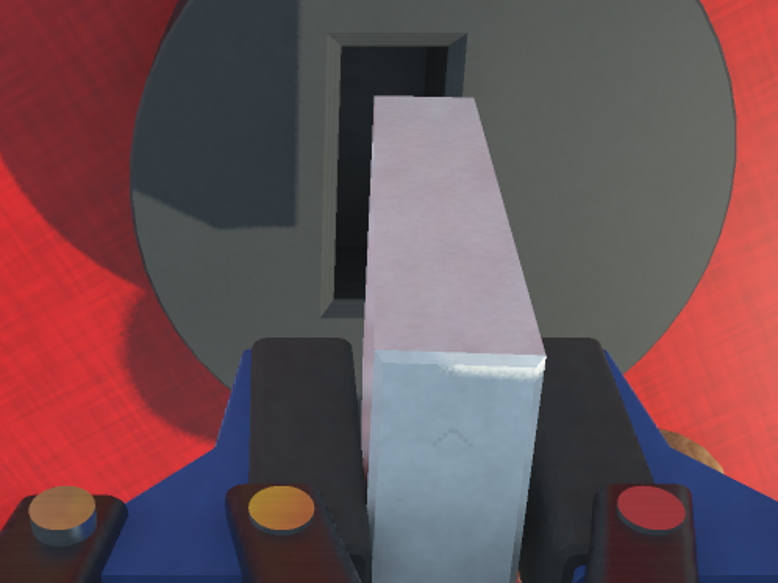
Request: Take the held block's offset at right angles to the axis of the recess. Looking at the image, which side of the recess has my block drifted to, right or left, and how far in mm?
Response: Right, 2 mm
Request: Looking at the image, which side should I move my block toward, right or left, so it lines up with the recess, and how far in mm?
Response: Left, 2 mm
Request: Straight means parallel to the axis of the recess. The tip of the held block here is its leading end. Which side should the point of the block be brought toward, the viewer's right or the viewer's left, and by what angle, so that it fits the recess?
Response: The viewer's left, 4°
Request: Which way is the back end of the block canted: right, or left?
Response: It's canted left.
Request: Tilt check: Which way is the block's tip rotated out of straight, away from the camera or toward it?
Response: The tip is rotated 2° away from the camera.
